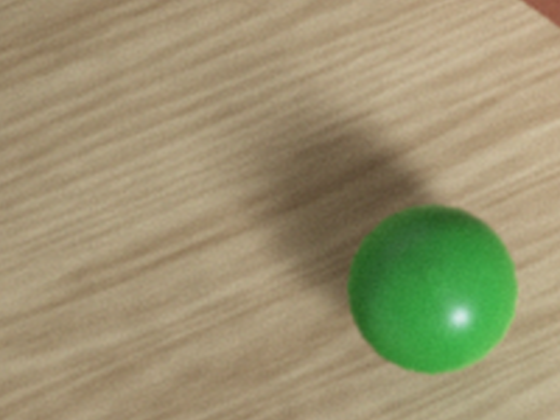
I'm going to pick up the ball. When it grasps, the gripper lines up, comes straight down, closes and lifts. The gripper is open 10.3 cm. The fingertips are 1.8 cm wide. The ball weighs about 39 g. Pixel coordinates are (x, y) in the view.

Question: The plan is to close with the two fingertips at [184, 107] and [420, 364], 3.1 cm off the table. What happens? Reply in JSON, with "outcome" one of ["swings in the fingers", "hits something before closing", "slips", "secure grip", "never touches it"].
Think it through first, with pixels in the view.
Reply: Way in: a finger hits the ball at [447, 339].
Answer: {"outcome": "hits something before closing"}
